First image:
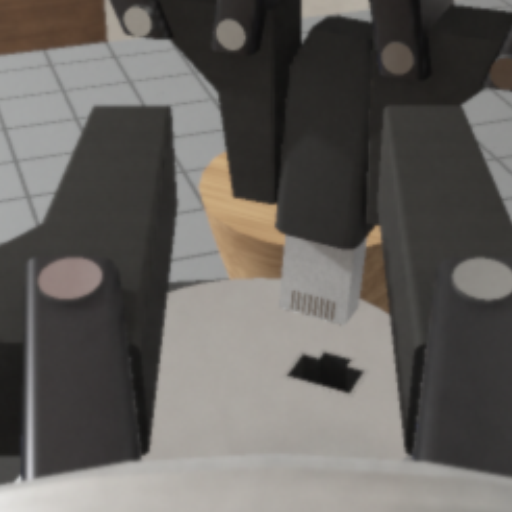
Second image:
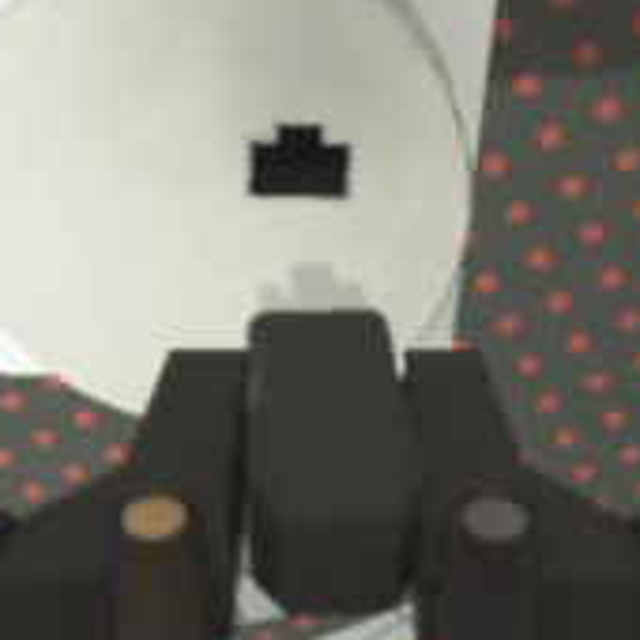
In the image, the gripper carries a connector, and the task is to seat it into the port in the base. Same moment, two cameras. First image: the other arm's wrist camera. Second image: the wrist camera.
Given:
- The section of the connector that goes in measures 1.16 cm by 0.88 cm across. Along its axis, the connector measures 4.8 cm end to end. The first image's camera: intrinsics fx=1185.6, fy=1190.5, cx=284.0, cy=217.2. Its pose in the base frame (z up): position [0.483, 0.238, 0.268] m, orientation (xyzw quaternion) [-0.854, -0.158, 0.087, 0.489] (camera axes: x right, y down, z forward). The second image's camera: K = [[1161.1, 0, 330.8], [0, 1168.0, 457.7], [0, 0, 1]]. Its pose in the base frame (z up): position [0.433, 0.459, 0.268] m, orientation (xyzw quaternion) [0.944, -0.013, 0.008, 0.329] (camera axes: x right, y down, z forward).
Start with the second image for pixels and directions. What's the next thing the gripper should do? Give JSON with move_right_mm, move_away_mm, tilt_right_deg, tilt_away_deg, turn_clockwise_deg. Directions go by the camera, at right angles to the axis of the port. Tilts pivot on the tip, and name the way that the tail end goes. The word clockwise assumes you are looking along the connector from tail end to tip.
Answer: {"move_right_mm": -1.1, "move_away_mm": -7.7, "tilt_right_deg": -2, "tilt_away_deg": 7, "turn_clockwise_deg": 2}
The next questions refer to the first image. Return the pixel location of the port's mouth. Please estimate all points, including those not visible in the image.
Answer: (325, 373)
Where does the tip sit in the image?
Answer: (318, 308)
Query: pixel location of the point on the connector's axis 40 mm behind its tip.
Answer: (344, 76)
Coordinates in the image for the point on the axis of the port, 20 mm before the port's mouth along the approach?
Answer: (328, 279)
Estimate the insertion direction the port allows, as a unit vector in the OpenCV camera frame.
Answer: [-0.01, 0.86, 0.51]
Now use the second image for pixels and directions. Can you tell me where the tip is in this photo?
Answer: (310, 309)
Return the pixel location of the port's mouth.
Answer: (299, 170)
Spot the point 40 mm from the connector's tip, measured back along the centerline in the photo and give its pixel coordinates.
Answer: (333, 511)
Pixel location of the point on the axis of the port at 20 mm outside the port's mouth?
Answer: (299, 250)
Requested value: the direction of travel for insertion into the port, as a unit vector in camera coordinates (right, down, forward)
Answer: [-0.02, -0.62, 0.78]
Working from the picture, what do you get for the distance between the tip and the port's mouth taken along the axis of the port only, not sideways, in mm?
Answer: 19.3 mm
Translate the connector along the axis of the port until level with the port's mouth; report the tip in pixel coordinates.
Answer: (309, 228)
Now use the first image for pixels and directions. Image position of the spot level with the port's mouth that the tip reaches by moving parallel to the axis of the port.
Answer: (316, 400)
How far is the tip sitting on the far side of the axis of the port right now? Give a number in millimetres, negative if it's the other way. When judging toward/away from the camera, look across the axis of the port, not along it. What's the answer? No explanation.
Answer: -7.6
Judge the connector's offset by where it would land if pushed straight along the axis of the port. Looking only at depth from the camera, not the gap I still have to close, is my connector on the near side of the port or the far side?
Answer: It's on the near side.
